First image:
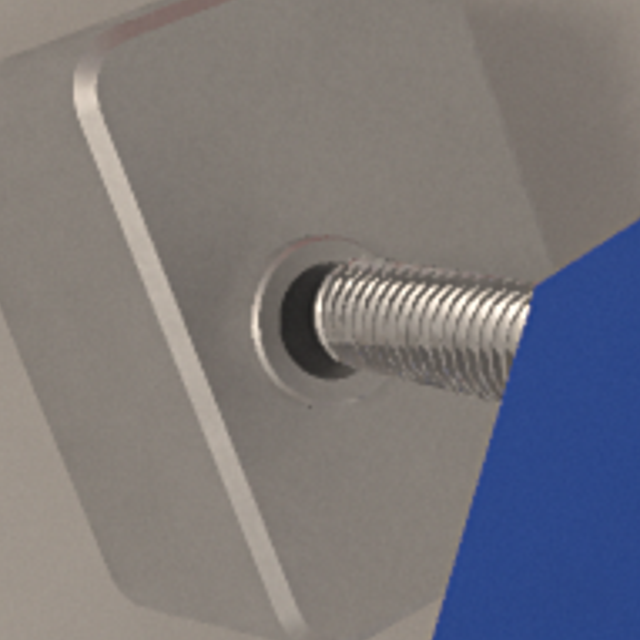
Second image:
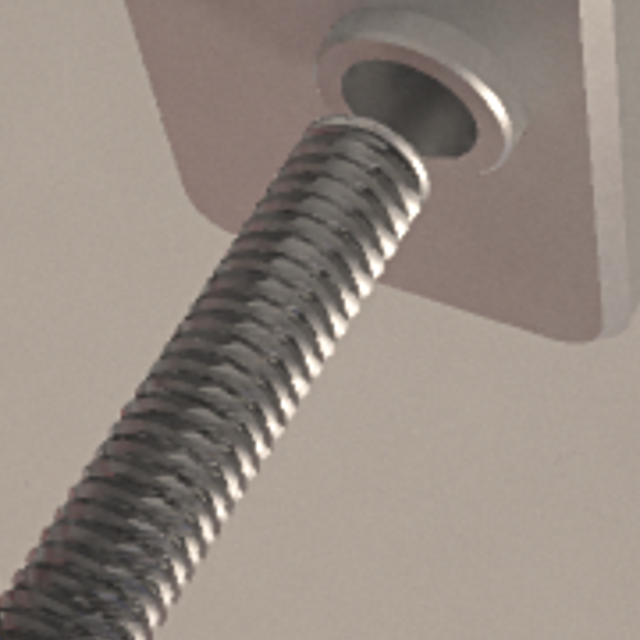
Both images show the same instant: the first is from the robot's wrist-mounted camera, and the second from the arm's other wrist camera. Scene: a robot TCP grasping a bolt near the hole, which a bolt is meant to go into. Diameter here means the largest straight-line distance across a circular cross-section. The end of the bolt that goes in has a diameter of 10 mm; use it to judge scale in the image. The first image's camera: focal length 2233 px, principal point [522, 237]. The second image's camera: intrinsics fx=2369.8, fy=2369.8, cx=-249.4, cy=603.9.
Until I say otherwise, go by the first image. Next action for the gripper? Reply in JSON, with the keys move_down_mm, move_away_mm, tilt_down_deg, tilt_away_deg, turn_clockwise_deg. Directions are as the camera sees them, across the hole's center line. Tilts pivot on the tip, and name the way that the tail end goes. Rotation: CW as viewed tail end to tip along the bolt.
{"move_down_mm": 0.7, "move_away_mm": -0.6, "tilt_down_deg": -6, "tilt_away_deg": -1, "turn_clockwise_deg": 0}
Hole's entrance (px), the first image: [332, 321]
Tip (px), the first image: [362, 312]
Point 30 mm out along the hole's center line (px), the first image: [512, 317]
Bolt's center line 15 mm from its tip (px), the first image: [451, 329]
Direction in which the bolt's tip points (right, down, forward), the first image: [-0.54, -0.07, 0.84]
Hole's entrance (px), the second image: [408, 110]
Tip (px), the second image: [368, 161]
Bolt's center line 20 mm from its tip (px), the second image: [232, 374]
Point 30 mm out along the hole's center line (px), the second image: [198, 452]
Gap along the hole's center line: 5 mm
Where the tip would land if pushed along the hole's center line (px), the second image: [398, 111]
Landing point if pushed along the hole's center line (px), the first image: [337, 312]
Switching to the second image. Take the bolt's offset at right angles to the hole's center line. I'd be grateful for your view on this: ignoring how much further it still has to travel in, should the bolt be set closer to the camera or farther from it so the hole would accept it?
closer
